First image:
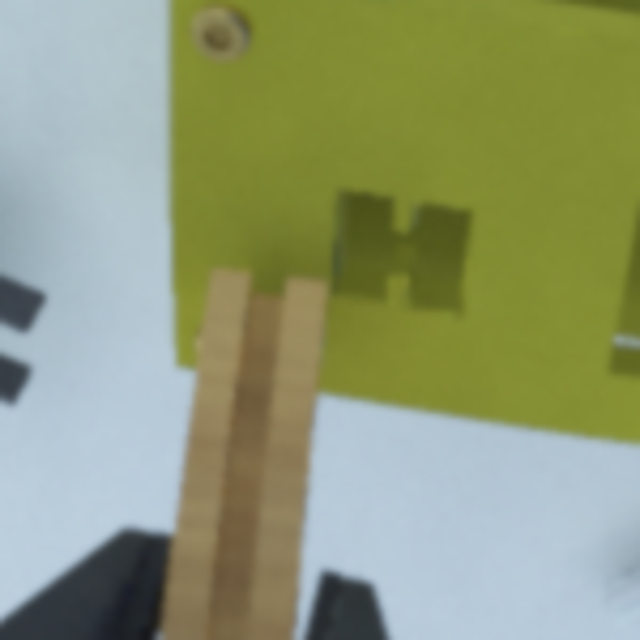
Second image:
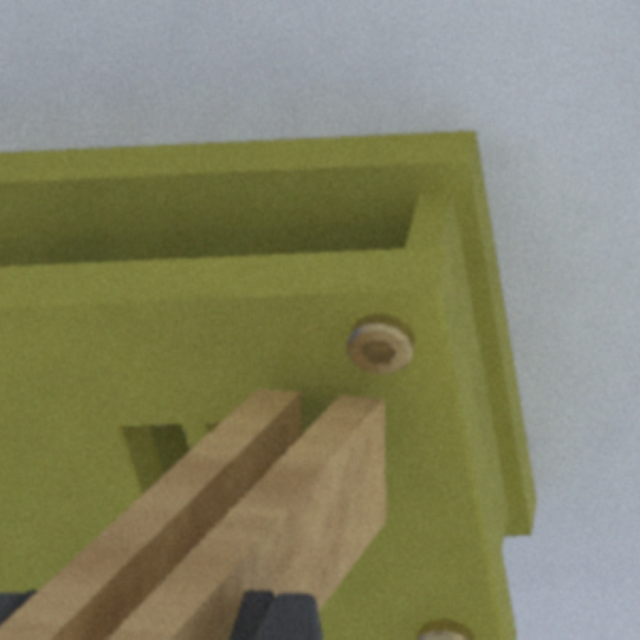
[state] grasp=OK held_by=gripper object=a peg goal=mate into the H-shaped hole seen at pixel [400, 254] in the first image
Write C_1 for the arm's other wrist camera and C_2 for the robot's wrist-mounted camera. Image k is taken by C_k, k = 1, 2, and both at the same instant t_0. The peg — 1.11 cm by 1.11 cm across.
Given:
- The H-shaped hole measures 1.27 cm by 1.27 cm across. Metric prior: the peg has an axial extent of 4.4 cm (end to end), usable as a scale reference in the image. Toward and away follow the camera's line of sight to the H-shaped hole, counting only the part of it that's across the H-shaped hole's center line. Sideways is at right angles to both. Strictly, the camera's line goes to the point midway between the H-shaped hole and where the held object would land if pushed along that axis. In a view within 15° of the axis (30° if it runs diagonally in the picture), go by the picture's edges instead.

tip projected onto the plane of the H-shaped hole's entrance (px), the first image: (278, 280)

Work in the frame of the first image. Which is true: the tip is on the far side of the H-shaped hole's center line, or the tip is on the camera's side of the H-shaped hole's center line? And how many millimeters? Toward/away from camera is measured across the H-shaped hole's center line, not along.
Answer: far side, 8 mm

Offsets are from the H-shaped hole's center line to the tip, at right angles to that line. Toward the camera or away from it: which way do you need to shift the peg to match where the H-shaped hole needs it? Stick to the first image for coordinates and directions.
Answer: Toward

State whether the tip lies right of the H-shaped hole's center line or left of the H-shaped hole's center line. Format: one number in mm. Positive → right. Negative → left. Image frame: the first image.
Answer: -11

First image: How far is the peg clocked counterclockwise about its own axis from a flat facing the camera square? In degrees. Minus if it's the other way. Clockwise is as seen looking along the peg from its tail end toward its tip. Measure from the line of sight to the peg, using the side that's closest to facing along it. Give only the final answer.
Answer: 4

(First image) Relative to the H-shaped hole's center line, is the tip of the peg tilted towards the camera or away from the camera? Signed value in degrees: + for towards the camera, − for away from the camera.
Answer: 19

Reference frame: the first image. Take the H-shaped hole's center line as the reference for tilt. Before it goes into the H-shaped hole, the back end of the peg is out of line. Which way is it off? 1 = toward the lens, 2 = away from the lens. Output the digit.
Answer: 2

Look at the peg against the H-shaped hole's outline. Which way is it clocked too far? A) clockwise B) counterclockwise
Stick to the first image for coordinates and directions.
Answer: A

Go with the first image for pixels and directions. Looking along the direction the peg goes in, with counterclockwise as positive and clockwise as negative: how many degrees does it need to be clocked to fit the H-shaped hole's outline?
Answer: 3°
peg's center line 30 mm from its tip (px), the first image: (236, 592)
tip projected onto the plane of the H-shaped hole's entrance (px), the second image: (331, 424)
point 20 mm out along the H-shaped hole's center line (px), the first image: (361, 391)
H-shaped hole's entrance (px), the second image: (207, 478)
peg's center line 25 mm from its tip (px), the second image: (192, 598)
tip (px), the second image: (323, 453)

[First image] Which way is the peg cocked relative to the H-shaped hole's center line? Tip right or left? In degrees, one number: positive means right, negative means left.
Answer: -11

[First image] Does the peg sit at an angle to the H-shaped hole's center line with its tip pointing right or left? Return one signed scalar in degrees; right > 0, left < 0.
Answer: -11
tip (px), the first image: (269, 302)

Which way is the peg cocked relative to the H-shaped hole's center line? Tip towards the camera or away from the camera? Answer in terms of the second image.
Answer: away
